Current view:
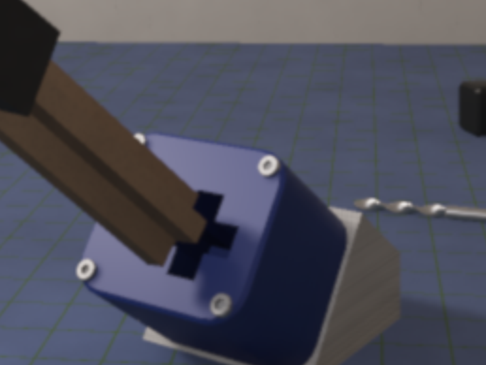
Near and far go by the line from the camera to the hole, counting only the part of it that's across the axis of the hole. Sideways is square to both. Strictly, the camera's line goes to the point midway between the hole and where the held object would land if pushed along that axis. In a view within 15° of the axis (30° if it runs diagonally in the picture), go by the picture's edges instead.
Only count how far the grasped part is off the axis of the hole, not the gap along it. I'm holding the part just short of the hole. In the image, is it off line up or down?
down
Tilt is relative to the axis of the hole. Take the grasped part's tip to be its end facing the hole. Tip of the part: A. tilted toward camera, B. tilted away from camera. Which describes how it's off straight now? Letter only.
A
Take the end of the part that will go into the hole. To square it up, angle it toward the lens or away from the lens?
Away from the lens
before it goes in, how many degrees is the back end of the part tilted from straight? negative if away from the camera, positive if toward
-15°
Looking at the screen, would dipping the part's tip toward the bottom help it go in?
No
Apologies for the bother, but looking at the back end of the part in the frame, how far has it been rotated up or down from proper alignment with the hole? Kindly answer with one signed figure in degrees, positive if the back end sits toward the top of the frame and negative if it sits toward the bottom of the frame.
+3°
